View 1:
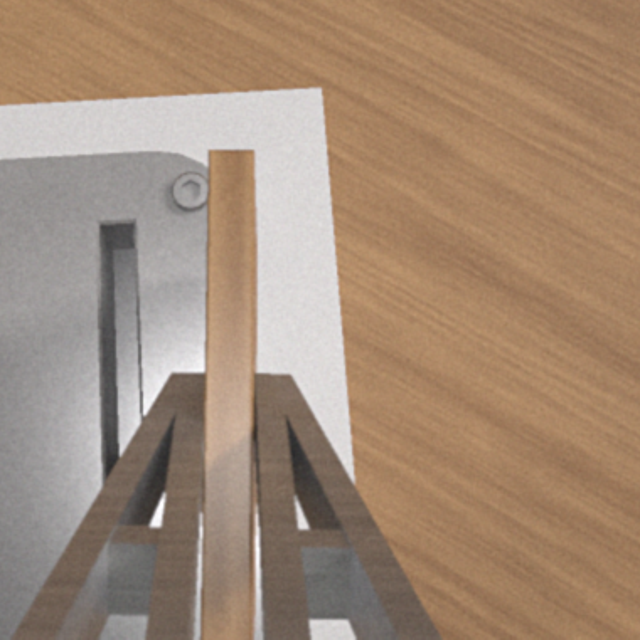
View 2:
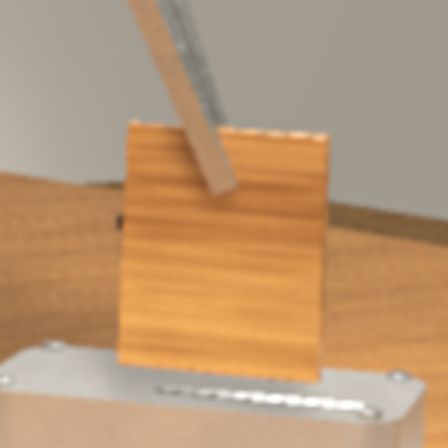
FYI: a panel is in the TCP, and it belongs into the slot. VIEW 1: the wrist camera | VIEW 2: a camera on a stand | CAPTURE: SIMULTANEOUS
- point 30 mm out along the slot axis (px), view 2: (262, 234)
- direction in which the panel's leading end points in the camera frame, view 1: [0.05, 0.27, 0.96]
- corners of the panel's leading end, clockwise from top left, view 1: (226, 249), (257, 250), (256, 605), (222, 604)
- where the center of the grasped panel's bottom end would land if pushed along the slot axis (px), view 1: (240, 422)
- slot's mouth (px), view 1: (120, 384)
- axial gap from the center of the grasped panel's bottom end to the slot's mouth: 6.4 mm
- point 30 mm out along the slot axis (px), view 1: (89, 363)
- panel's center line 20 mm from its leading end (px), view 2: (223, 260)
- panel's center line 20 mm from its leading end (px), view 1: (236, 414)
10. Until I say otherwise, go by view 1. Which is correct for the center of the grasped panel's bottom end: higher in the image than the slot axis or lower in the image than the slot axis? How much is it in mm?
lower, 4.1 mm
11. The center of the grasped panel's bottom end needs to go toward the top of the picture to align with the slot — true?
yes
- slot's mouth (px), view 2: (257, 398)
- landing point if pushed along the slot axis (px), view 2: (217, 408)
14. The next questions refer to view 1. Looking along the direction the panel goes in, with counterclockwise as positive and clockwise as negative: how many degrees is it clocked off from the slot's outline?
-4°
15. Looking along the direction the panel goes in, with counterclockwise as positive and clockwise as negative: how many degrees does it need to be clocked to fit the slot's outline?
4°
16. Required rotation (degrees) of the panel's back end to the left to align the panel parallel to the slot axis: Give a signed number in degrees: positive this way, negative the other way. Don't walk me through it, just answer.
-2
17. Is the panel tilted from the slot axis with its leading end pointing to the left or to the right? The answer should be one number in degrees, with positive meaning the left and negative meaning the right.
-2
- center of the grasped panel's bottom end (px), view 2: (218, 372)
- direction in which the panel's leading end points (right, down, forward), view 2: [-0.04, 1.00, -0.03]
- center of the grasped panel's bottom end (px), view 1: (240, 420)
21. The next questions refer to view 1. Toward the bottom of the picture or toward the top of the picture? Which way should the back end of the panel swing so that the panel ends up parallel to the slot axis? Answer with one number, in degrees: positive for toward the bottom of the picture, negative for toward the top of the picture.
0
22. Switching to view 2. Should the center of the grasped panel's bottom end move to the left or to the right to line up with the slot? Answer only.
right
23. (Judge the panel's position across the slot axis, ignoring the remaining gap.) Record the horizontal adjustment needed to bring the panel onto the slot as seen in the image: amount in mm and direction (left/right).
7.1 mm right
